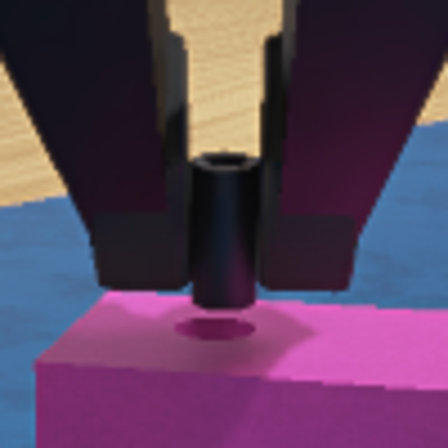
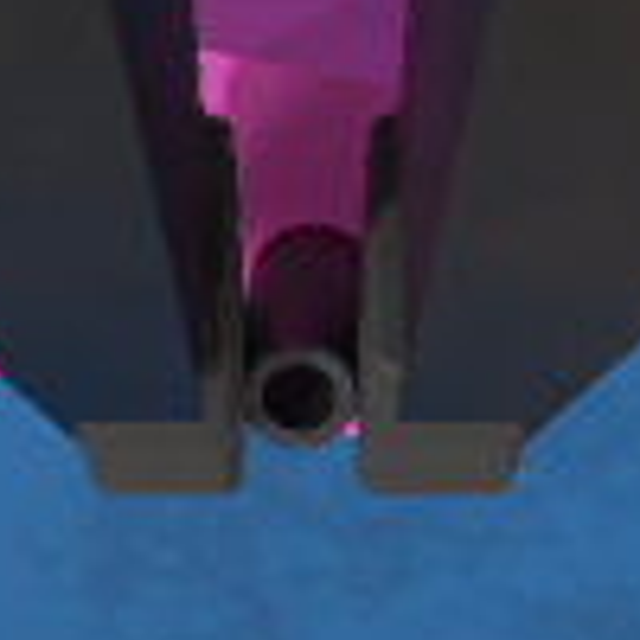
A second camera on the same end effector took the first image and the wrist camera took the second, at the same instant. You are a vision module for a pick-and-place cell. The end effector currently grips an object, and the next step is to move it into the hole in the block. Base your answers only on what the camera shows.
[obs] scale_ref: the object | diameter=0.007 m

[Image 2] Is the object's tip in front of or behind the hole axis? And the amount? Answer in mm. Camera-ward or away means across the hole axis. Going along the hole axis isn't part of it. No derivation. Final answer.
in front, 1 mm
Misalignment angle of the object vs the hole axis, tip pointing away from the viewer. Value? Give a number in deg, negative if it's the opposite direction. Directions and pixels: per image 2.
+6
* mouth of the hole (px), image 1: [215, 328]
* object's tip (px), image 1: [222, 299]
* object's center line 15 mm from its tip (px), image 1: [225, 161]
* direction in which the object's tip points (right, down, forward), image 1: [-0.02, 0.95, 0.31]
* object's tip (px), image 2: [302, 293]
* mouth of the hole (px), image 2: [313, 280]
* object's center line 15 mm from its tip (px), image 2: [299, 397]
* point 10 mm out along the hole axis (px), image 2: [314, 359]
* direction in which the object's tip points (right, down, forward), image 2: [0.01, -0.46, 0.89]
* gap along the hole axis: 3 mm
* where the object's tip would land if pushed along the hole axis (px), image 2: [302, 267]
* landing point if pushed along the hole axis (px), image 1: [222, 331]
